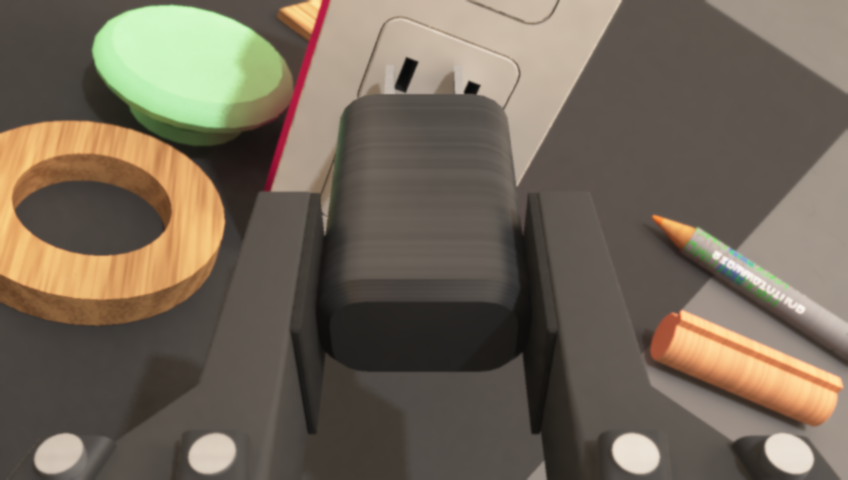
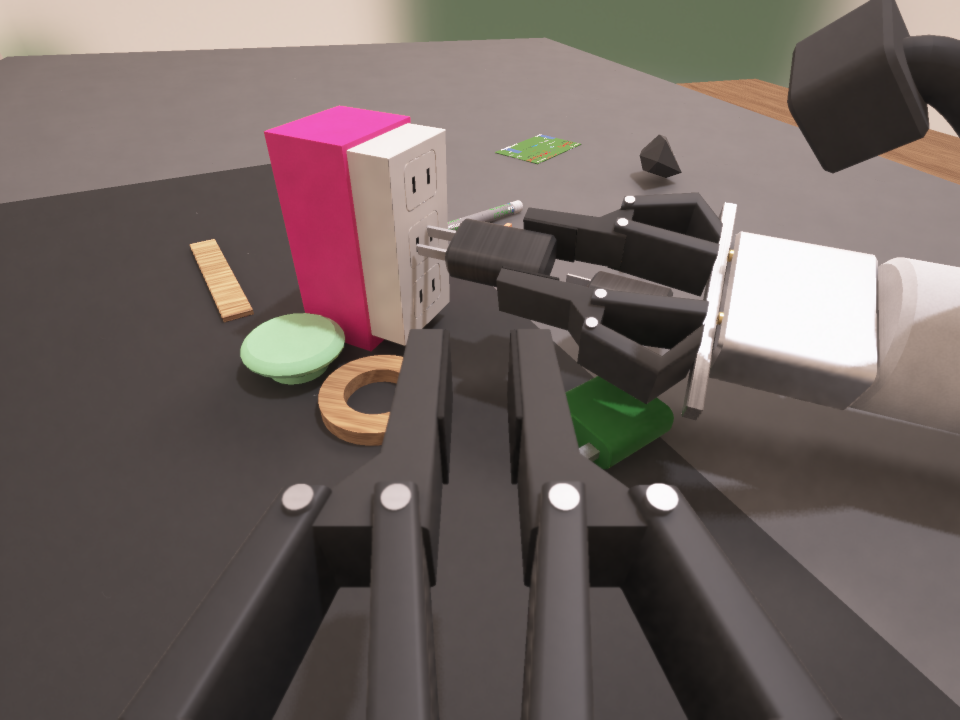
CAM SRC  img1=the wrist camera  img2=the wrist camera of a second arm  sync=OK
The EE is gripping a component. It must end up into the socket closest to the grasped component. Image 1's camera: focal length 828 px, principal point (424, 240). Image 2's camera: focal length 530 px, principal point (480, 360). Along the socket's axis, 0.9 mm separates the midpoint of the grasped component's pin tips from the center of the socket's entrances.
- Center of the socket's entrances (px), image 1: (436, 86)
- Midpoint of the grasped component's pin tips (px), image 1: (424, 78)
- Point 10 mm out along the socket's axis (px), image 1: (432, 114)
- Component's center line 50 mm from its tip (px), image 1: (424, 264)
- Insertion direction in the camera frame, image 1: [0.09, -0.64, 0.76]
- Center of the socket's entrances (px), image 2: (424, 239)
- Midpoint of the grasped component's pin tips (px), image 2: (422, 239)
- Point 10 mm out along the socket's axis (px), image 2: (442, 243)
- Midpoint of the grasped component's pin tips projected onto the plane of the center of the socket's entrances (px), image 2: (421, 239)
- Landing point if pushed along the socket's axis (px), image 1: (424, 76)
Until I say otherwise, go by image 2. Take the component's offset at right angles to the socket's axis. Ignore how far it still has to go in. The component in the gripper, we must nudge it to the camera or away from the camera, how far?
Away from the camera, 3.2 mm.
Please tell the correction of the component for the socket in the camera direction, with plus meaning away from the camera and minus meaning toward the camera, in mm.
+3.2 mm
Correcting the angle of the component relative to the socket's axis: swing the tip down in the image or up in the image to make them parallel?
Up
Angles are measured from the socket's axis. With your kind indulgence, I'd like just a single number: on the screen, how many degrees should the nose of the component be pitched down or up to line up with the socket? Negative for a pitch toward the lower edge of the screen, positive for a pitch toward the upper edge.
+2°
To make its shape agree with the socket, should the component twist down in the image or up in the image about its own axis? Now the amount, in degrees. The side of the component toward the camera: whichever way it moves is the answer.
Up, 20°
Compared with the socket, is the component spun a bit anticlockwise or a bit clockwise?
anticlockwise
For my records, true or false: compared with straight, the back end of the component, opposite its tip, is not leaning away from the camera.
False
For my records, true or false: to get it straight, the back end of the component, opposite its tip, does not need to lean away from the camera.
True
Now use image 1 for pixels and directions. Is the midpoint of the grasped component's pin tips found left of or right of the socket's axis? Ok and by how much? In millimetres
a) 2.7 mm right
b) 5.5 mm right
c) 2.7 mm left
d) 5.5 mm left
c
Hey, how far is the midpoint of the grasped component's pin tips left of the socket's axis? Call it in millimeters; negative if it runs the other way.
2.7
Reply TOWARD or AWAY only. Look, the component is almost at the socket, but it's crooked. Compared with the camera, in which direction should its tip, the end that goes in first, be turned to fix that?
AWAY
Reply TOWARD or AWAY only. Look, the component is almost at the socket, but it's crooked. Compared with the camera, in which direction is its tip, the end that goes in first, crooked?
TOWARD
